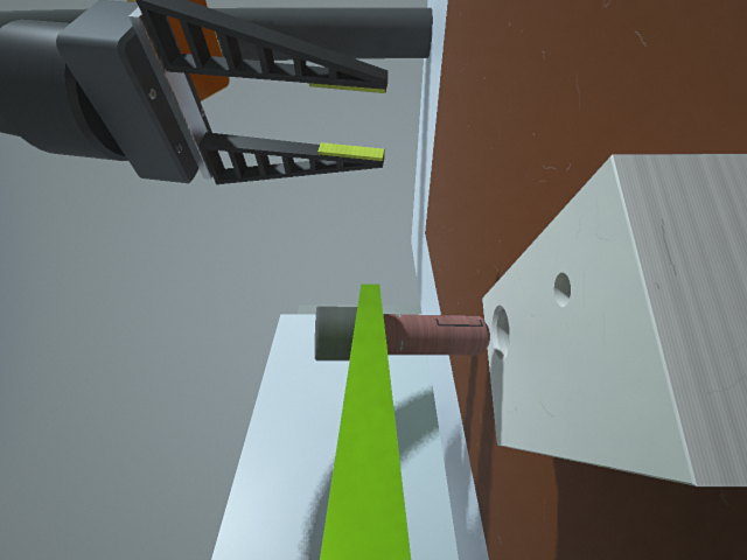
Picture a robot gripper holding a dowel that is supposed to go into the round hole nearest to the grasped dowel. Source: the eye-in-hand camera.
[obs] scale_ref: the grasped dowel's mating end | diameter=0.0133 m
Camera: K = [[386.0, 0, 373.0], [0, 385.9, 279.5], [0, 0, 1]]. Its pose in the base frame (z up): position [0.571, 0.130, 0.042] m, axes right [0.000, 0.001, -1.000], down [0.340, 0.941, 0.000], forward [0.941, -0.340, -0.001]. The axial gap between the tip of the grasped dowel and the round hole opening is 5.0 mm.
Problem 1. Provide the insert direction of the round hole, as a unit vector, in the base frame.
[0.00, 0.00, -1.00]
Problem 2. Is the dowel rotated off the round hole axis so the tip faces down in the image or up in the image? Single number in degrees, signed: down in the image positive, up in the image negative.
1
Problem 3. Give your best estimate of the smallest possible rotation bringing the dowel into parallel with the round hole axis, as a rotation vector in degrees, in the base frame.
[1, 10, 0]
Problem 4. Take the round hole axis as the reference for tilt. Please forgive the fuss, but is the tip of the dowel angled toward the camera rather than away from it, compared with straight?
No
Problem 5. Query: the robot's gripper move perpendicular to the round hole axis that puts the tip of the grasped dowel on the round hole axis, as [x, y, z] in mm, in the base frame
[-2.4, -0.8, 0.0]
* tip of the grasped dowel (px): (483, 335)
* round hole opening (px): (500, 332)
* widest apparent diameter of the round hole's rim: 46 px
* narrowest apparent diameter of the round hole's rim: 15 px
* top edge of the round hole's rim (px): (499, 309)
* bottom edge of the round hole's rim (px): (501, 355)
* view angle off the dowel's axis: 64 degrees
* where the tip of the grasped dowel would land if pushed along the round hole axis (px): (498, 335)
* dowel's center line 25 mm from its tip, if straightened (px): (410, 335)
